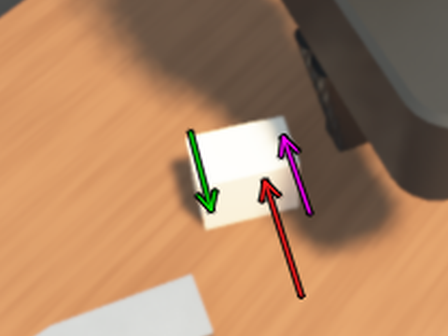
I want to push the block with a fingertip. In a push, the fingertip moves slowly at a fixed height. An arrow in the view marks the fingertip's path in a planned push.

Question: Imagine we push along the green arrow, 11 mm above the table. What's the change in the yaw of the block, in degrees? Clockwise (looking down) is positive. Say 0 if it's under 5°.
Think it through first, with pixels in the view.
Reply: The push goes from [190, 132] to [211, 210].
In the view, it goes mostly down.
The center of mass is at [243, 173]. Projected to the push's height, it's at [244, 181].
The push's line passes left of the center of mass.
Pushing down, left of the center of mass, turns it counterclockwise.
Answer: -61
